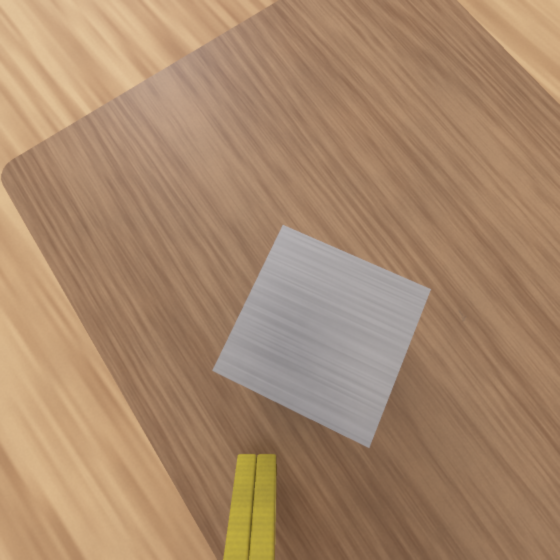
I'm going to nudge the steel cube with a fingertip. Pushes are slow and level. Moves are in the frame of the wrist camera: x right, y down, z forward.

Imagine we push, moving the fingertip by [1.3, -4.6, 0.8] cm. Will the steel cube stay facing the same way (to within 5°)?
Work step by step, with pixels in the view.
The push goes from [257, 461] to [295, 315].
In the view, it goes mostly up.
The center of mass is at [316, 331]. Projected to the push's height, it's at [312, 332].
The push's line passes left of the center of mass.
Pushing up, left of the center of mass, turns it clockwise.
Answer: No

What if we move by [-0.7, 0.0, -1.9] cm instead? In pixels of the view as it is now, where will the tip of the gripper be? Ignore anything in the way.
[227, 501]

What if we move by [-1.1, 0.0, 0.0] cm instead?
[222, 461]
